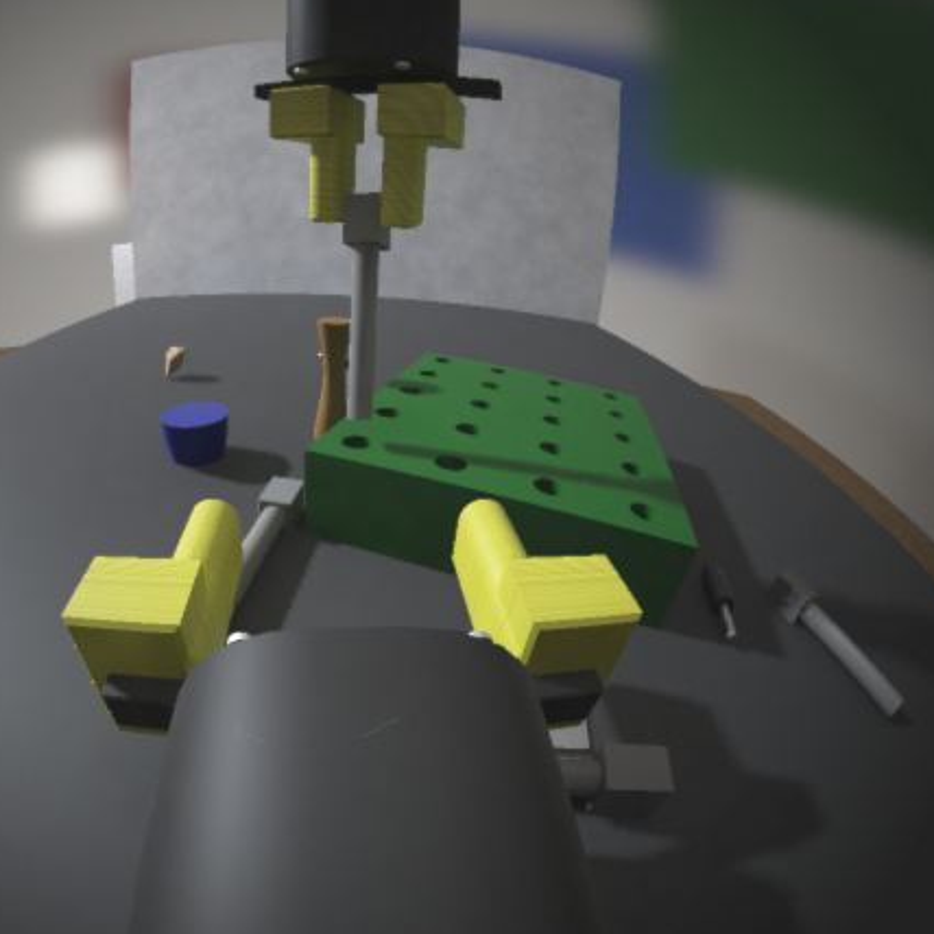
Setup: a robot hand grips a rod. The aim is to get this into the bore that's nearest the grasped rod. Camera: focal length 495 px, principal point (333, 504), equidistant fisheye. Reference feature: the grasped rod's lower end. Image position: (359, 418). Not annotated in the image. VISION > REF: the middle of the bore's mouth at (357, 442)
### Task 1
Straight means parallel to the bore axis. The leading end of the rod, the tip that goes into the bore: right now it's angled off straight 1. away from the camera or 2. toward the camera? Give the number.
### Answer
2
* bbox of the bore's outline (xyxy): [341, 435, 373, 448]
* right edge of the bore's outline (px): (373, 443)
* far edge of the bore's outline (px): (357, 435)
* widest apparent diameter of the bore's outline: 33 px
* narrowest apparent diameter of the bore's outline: 13 px
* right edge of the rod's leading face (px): (372, 419)
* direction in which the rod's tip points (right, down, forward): [-0.04, 0.96, 0.28]

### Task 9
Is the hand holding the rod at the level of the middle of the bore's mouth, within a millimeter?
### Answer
no
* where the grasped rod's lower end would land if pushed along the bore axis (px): (358, 441)
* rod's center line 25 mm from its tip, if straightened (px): (362, 353)
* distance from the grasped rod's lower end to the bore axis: 0.9 mm
